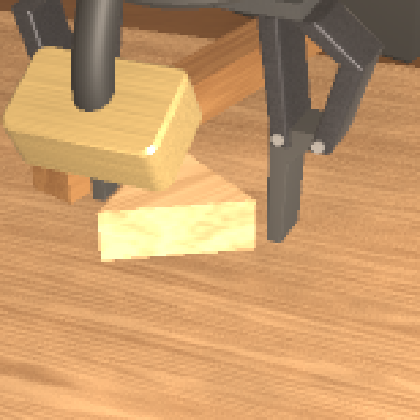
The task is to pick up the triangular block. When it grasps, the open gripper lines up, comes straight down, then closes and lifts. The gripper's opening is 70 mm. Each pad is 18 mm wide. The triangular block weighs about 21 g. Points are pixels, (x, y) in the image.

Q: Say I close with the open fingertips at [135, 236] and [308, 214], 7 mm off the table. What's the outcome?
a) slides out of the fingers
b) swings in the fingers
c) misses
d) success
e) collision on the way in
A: e
